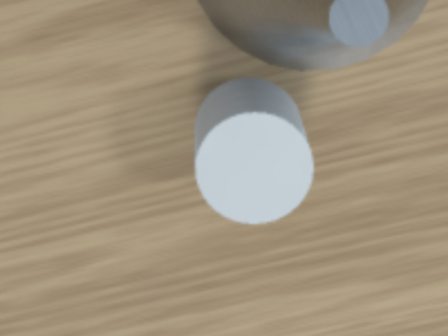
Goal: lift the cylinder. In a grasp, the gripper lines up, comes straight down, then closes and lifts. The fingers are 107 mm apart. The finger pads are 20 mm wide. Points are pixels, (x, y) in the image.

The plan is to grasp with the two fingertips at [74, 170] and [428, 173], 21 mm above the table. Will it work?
Yes
